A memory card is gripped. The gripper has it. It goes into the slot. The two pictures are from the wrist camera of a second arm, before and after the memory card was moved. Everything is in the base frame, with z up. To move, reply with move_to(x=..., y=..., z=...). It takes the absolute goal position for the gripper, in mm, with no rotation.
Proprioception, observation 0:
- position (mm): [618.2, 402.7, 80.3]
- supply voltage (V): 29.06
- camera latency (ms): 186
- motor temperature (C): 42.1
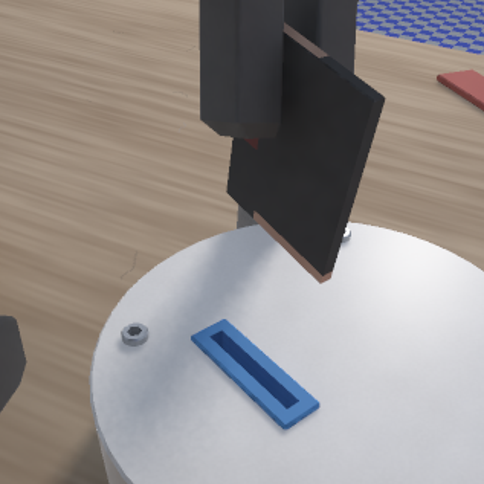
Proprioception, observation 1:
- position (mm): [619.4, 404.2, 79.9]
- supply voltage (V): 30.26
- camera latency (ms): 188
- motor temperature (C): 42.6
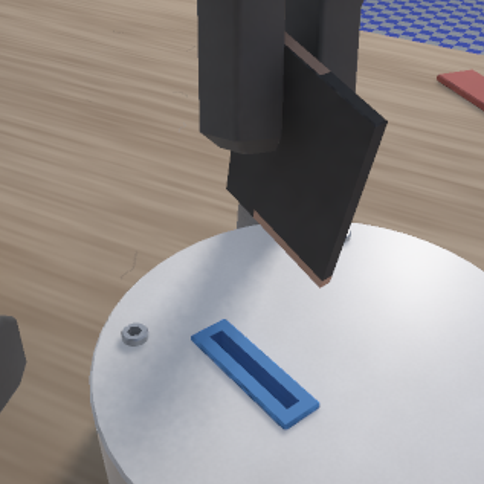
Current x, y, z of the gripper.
[619.4, 404.2, 79.9]

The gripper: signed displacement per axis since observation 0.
[1.2, 1.5, -0.4]
